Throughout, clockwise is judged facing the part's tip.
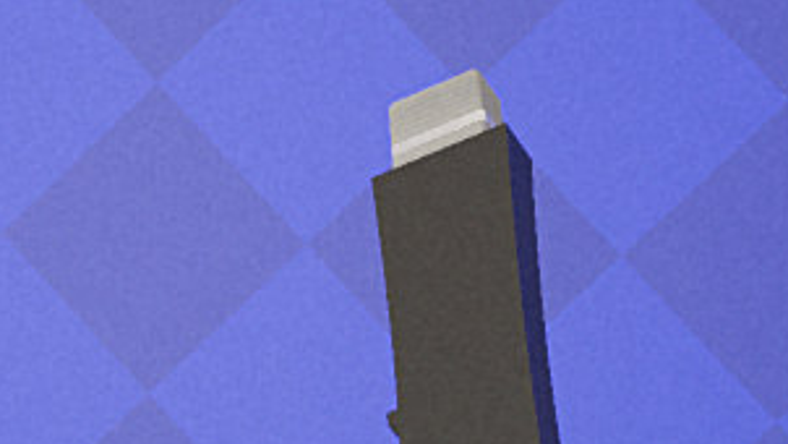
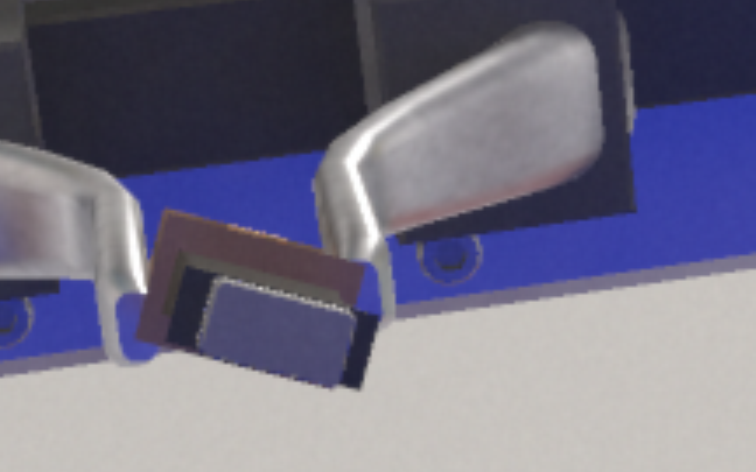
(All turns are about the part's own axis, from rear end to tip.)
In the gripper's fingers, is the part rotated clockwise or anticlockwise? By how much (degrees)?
23 deg clockwise
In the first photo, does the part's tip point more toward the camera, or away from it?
away
